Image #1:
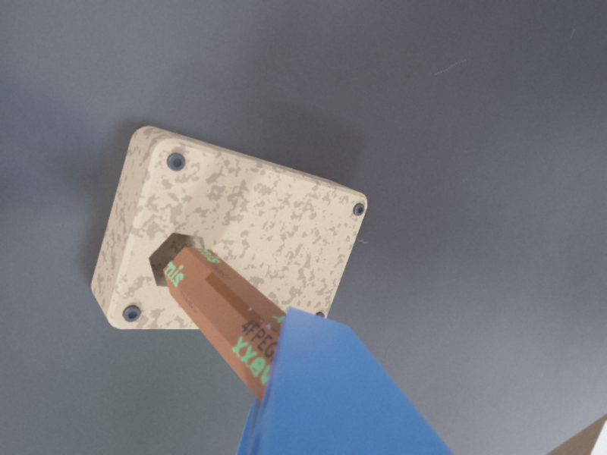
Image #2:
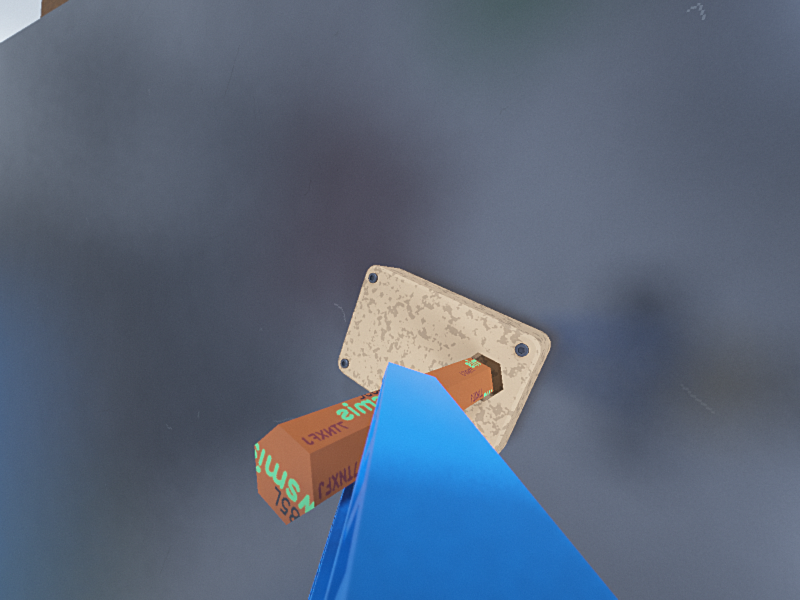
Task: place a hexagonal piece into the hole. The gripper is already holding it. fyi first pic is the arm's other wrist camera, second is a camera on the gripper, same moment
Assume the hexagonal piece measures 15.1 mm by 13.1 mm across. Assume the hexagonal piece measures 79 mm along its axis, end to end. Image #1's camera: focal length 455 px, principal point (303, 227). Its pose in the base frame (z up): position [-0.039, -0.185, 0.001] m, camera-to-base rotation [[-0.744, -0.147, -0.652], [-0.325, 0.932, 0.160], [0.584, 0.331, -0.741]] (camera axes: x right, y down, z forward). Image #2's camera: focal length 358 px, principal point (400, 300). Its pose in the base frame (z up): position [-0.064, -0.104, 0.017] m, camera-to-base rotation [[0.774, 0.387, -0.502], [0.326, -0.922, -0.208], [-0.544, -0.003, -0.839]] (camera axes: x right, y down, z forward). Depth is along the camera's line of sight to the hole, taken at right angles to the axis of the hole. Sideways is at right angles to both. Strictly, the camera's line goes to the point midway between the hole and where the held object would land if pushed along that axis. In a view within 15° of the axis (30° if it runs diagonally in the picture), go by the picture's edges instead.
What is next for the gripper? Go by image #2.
It's lined up and straight, so push it straight in.
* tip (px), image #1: (190, 272)
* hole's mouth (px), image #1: (180, 261)
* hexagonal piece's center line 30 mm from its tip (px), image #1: (248, 329)
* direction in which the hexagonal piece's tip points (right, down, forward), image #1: [-0.58, -0.33, 0.74]
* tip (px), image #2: (473, 379)
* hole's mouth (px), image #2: (480, 376)
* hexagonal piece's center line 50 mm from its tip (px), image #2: (389, 421)
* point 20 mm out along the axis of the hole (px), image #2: (457, 388)
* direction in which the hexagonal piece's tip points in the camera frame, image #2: [0.54, 0.00, 0.84]
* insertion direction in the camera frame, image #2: [0.54, 0.00, 0.84]
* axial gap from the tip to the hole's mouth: 7 mm
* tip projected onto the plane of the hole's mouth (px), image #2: (480, 376)
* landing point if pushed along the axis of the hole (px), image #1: (180, 261)
